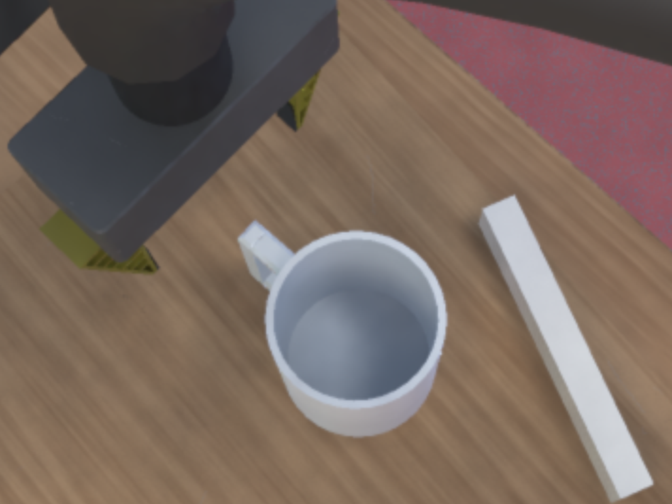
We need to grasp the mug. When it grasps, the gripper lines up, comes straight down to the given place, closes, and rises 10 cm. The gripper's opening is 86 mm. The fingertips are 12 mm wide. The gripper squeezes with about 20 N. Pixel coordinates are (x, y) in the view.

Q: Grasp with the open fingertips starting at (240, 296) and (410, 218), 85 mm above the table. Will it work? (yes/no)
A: yes
